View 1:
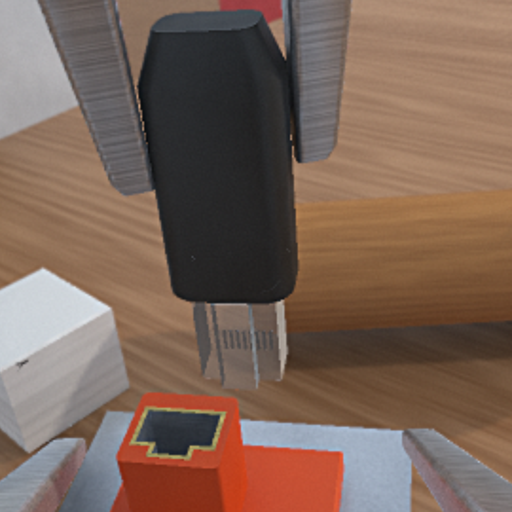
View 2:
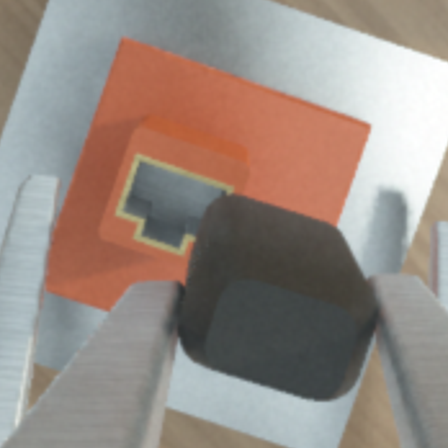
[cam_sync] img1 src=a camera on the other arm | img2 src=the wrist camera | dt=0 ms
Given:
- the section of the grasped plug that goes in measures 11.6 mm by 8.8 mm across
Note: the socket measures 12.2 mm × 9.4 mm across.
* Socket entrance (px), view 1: (178, 428)
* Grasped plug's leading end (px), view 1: (245, 365)
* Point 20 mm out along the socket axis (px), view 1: (159, 326)
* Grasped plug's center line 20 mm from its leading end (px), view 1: (232, 249)
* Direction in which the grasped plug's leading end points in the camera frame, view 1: [0.08, 0.82, 0.57]
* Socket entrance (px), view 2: (174, 201)
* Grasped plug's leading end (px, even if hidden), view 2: (264, 232)
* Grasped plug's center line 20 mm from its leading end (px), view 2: (269, 266)
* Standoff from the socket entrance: 11.9 mm
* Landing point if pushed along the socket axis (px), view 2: (261, 216)
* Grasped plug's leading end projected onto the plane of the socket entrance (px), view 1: (252, 424)
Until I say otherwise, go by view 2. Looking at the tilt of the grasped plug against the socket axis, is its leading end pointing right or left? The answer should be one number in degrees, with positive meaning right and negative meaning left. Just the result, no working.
0.0
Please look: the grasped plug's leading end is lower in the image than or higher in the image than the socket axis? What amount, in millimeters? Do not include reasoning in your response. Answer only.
2.1 mm lower
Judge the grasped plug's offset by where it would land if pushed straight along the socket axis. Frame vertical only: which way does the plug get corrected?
Toward the top
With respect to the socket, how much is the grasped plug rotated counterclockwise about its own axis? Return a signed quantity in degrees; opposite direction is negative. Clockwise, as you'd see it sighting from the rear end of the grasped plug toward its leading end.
1.4
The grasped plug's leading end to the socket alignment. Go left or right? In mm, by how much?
11.5 mm left
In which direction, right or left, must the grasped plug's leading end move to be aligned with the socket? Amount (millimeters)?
11.5 mm left
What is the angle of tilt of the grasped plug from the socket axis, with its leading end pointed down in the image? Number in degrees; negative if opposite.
0.0
